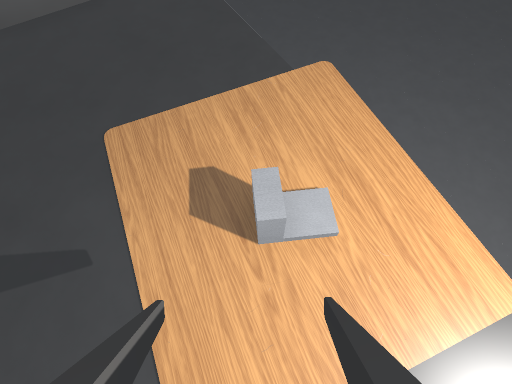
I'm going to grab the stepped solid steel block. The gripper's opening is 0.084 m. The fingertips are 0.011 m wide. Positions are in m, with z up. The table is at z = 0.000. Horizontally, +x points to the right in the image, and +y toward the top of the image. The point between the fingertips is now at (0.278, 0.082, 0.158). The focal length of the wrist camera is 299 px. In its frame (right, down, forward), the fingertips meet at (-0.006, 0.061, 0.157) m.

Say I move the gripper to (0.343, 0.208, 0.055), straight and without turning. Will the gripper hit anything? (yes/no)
yes

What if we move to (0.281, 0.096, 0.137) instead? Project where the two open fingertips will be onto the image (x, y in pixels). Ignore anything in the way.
(183, 289) and (321, 287)

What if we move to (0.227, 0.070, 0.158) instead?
(62, 333) and (226, 331)

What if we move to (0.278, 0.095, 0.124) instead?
(182, 295) and (312, 293)

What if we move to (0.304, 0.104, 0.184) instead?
(209, 254) and (383, 250)
